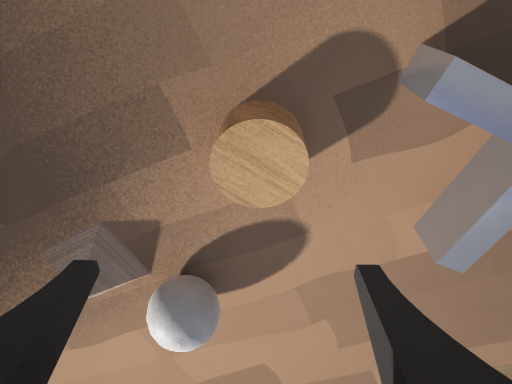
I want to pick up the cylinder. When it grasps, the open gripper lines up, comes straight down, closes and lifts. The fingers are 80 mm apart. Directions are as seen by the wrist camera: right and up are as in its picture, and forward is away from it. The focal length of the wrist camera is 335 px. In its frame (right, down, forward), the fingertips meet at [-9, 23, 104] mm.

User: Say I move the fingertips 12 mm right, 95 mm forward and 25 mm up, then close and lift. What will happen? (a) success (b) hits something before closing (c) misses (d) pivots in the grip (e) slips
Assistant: e
